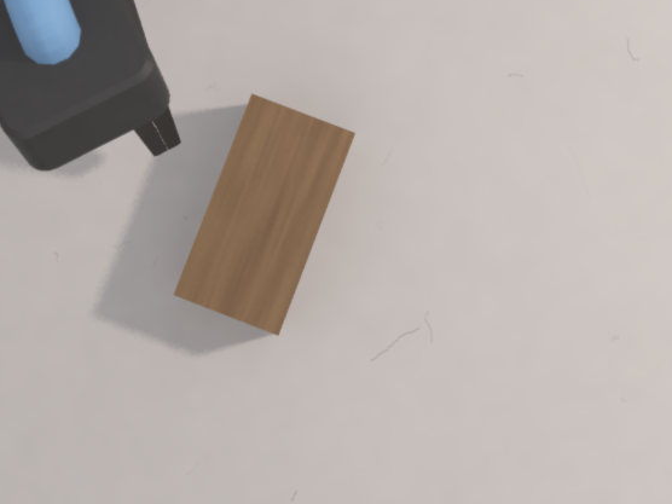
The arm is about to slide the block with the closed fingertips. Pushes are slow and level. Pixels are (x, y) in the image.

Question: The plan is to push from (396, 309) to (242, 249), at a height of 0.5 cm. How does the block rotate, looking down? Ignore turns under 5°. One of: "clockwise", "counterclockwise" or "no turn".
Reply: clockwise
